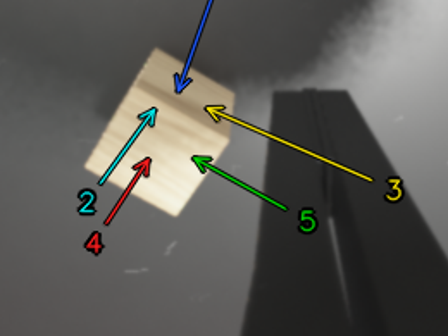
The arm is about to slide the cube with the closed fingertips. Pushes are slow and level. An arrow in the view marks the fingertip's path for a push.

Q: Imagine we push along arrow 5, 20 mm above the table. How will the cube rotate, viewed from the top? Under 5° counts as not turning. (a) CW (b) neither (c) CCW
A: b

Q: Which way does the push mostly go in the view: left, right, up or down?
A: left

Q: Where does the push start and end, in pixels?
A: From [285, 209] to [194, 158]
